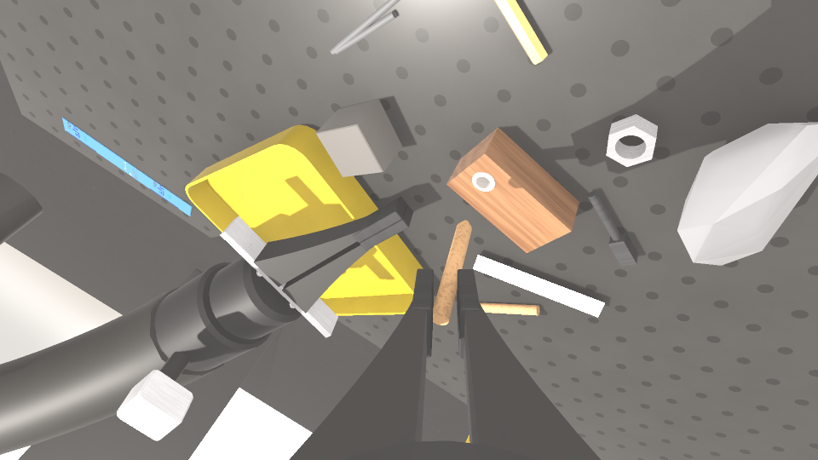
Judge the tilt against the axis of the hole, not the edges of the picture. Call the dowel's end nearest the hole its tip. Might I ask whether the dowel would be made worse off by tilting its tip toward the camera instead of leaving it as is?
No

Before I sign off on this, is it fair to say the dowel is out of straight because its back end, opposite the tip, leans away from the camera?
No

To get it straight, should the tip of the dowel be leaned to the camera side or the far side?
Lean it 8.6° to the camera side.

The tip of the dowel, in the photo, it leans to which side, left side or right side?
left

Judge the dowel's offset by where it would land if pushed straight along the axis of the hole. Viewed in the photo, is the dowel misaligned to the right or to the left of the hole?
Right

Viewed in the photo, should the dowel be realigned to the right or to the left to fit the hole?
Left

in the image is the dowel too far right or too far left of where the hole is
too far right
